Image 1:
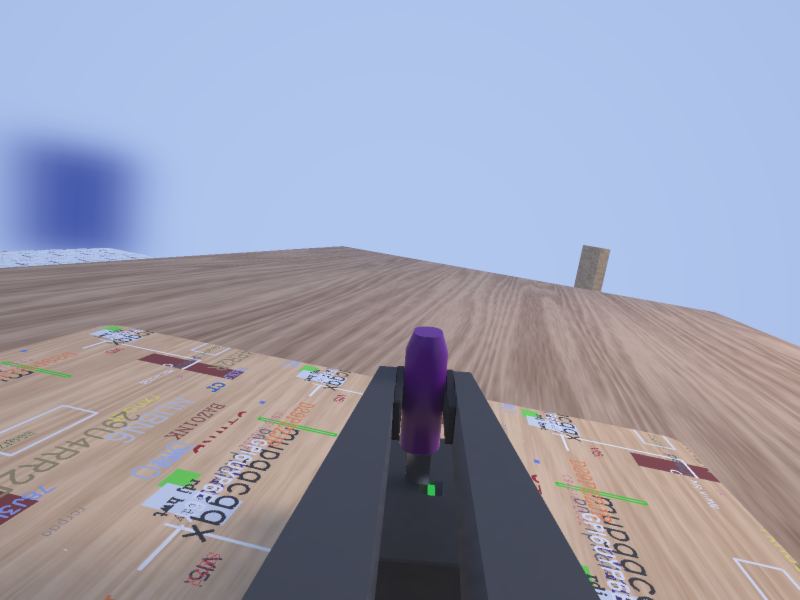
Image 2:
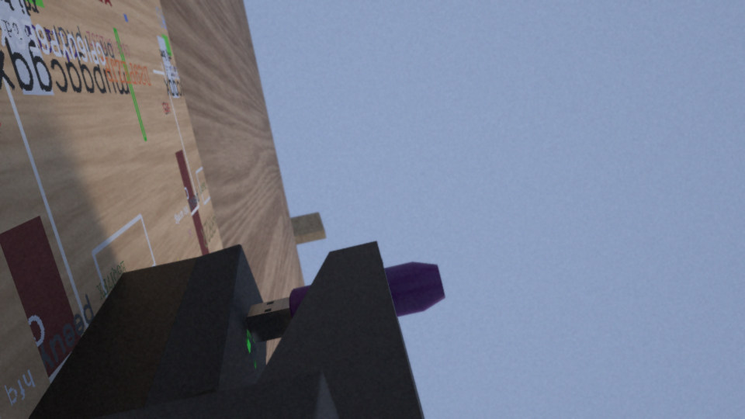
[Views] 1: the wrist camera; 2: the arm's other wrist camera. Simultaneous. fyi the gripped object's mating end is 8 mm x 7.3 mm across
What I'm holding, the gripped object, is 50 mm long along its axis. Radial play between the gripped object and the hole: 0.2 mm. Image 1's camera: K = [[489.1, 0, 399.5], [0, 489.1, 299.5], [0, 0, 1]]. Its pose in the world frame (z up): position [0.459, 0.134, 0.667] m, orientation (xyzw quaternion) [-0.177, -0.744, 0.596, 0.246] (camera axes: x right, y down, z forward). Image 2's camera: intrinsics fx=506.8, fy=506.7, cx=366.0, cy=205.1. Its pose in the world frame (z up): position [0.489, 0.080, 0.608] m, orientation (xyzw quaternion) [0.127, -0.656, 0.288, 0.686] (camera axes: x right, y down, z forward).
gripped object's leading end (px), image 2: [252, 322]
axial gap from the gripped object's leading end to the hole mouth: 1.8 mm
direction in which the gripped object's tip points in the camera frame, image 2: [-0.97, 0.23, 0.09]
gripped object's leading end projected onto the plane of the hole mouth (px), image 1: [416, 480]
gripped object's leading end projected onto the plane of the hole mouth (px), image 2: [246, 325]
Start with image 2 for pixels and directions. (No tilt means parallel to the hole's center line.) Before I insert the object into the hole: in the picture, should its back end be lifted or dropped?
Lifted
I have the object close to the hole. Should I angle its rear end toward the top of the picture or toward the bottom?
Top
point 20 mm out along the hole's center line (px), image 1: [435, 428]
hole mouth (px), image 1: [431, 487]
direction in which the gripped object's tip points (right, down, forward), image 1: [-0.05, 0.94, 0.34]
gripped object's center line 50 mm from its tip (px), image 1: [428, 332]
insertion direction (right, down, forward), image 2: [-0.95, 0.30, -0.07]
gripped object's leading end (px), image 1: [416, 475]
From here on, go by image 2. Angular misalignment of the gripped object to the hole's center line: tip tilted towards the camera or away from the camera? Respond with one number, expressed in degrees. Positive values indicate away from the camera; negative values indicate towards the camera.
+9
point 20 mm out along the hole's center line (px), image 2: [325, 323]
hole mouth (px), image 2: [251, 347]
